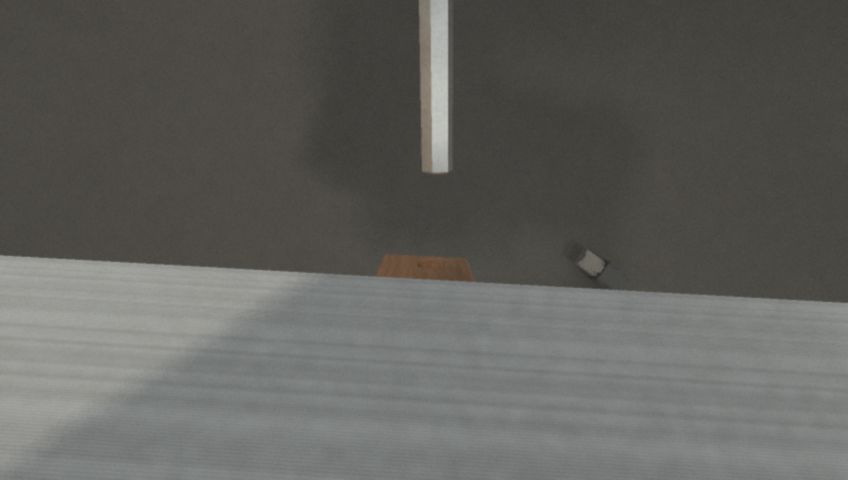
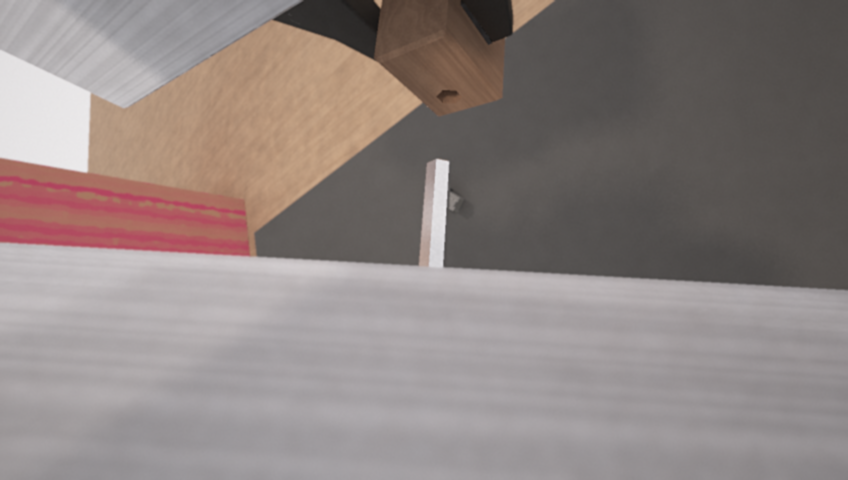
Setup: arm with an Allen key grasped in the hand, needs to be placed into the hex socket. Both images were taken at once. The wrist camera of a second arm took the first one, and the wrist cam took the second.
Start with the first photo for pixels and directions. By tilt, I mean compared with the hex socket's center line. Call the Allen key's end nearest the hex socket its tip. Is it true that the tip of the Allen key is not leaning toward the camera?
Yes
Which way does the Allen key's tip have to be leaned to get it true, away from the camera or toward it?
Toward
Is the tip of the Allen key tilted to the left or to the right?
The tip is tilted to the right.
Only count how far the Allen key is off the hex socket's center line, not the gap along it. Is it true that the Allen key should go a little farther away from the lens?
Yes
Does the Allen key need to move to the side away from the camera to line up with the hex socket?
Yes
